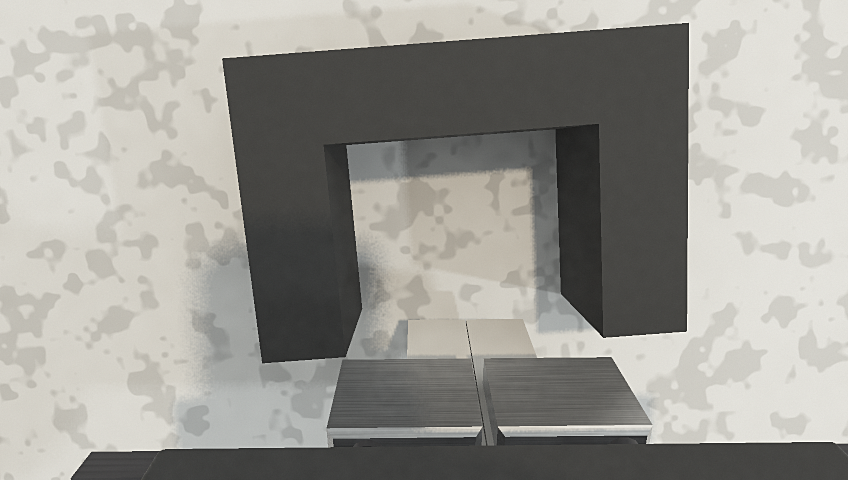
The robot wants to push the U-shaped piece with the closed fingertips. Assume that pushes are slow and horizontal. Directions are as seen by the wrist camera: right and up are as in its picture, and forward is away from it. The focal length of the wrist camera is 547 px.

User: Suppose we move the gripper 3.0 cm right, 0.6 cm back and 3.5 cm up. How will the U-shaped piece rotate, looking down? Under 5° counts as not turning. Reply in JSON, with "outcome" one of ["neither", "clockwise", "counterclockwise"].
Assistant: {"outcome": "counterclockwise"}
